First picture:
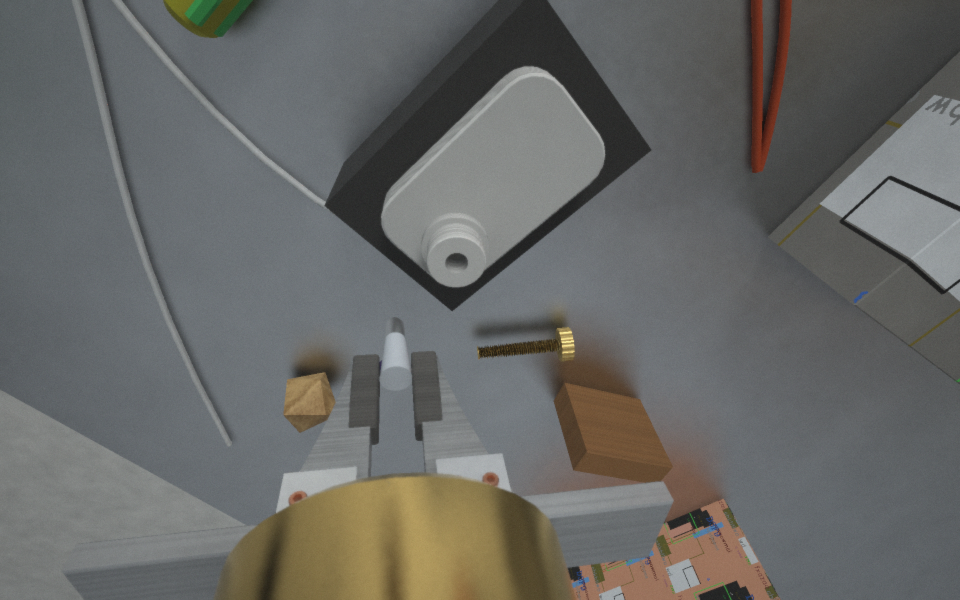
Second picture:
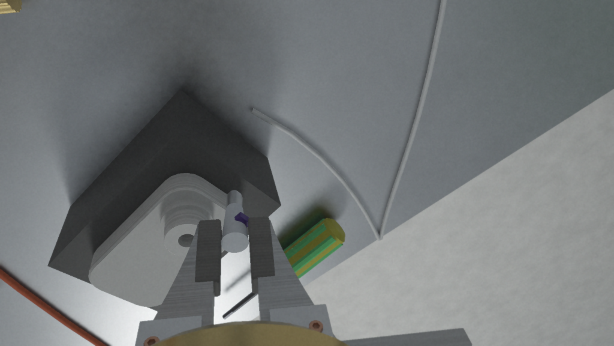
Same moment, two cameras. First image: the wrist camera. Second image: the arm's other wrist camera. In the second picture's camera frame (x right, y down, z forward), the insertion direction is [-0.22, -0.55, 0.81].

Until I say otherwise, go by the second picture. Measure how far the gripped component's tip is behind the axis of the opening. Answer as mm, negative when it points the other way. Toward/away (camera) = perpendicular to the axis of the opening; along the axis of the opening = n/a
-25
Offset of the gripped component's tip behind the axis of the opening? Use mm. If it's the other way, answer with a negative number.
-25
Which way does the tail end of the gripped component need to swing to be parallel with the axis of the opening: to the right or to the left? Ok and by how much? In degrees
4° right
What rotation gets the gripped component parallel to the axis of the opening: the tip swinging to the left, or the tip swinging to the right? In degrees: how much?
4° left
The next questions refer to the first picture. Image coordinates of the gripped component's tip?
x=394, y=320
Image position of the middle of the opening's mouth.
x=456, y=263
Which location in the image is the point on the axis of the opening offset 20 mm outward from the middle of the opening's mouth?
x=459, y=295
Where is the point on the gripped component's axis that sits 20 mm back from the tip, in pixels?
x=395, y=356
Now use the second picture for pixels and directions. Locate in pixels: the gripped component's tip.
x=234, y=193
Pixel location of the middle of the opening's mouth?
x=187, y=240
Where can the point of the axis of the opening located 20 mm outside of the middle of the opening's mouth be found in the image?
x=186, y=273
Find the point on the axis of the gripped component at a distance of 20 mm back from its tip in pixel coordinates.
x=234, y=223
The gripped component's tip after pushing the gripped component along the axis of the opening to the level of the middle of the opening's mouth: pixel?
x=234, y=192
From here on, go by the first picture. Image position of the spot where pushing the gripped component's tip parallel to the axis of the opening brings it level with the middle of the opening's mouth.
x=394, y=320
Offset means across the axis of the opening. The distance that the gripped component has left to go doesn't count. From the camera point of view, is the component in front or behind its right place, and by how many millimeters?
Behind, 25 mm
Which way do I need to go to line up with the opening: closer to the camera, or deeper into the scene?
Closer to the camera.
